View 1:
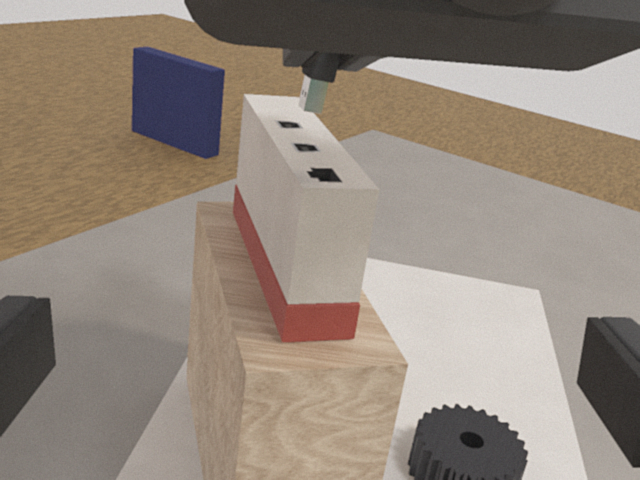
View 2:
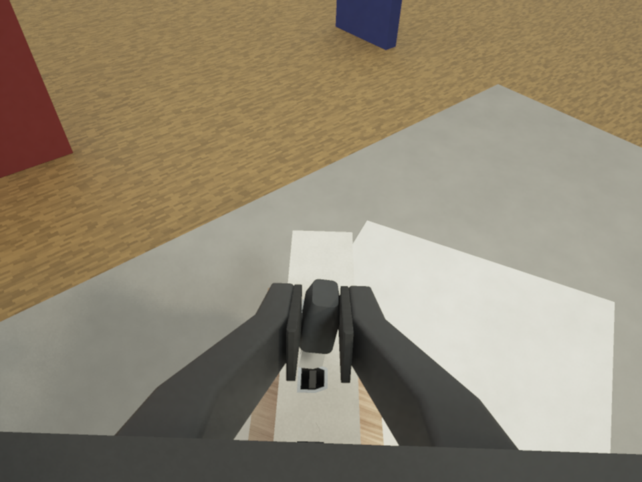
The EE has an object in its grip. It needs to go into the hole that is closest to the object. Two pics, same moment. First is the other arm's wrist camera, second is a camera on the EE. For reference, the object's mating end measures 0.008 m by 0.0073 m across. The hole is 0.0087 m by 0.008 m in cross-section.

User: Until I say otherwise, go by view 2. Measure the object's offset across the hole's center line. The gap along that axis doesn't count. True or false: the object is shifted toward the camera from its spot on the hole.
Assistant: True

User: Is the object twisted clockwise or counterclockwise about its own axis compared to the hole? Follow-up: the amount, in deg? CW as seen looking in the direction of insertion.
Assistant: 0°

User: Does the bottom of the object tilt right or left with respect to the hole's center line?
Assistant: left

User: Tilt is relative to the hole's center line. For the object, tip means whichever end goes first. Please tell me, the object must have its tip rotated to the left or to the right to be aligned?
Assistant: To the right.

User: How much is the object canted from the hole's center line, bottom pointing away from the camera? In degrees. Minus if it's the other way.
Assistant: -3

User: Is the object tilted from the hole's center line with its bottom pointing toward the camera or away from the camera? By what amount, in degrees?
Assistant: 3° toward
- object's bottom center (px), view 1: [310, 110]
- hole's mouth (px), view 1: [306, 147]
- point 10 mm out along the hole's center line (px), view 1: [309, 122]
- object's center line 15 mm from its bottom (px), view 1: [319, 69]
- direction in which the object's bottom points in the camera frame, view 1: [-0.22, 0.91, 0.34]
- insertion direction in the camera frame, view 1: [-0.13, 0.89, 0.43]
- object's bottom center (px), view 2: [310, 357]
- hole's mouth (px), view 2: [312, 377]
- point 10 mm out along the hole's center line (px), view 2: [313, 362]
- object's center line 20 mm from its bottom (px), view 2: [320, 317]
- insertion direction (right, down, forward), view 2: [-0.03, 0.71, 0.71]
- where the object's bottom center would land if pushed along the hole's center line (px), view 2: [310, 381]
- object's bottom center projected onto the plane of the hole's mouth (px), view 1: [305, 148]

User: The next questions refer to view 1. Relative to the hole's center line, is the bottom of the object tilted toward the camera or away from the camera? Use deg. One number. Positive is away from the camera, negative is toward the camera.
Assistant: -5

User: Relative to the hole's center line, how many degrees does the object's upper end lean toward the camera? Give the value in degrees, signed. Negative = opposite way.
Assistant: -5
